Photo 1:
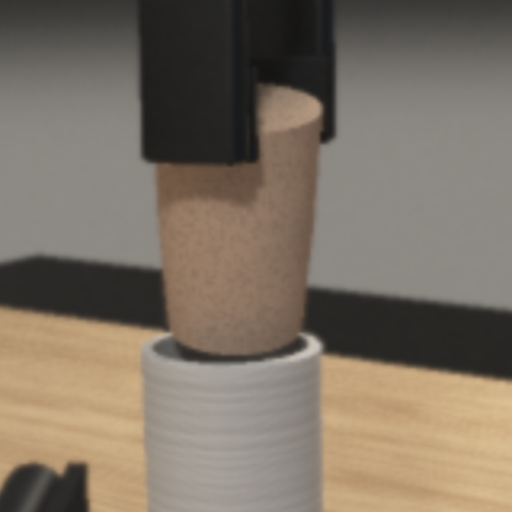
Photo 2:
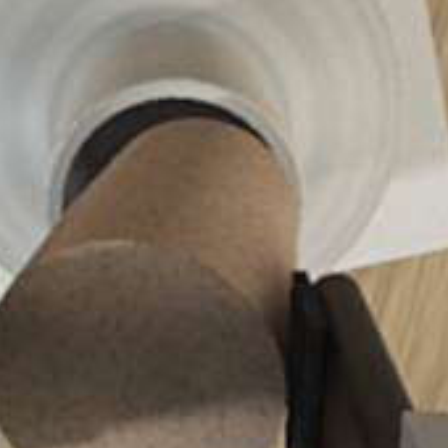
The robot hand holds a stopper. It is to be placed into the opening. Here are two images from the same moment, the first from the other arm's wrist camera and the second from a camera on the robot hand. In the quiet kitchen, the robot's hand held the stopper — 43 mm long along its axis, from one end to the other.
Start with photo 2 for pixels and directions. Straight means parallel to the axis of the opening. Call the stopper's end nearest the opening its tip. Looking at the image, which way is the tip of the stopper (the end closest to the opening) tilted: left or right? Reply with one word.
right

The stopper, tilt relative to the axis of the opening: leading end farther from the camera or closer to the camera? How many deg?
Closer, 5.6°

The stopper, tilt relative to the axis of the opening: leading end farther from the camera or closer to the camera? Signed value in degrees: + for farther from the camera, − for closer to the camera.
-5.6
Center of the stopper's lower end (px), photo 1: (235, 326)
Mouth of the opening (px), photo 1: (230, 345)
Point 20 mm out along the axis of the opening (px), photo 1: (228, 239)
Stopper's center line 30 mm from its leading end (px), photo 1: (236, 176)
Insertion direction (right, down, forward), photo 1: [0.01, 0.98, 0.20]
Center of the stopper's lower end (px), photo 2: (199, 211)
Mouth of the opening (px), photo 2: (174, 207)
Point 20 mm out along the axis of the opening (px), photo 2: (178, 256)
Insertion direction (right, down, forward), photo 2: [-0.01, -0.23, 0.97]
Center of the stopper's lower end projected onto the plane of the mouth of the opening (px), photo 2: (199, 205)
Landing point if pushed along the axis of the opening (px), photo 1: (235, 341)

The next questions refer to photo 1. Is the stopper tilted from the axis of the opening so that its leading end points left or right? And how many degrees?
Left, 1.5°

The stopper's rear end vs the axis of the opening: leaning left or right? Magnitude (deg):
Right, 1.5°
